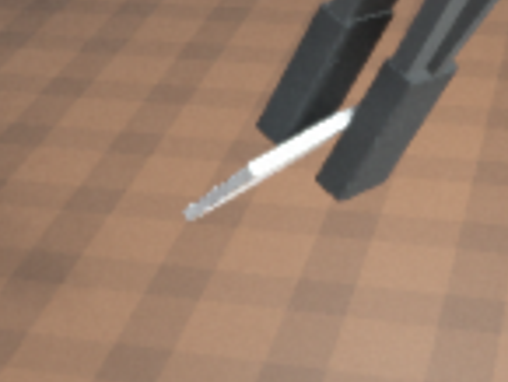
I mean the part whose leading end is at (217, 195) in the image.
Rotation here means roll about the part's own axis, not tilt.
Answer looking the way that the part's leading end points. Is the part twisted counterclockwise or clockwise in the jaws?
counterclockwise

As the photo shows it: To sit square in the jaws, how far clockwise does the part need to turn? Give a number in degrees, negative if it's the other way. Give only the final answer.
-24

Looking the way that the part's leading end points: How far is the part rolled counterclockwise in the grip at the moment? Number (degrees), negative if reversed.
24

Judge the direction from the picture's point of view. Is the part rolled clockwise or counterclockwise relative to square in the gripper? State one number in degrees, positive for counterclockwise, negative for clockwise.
-24
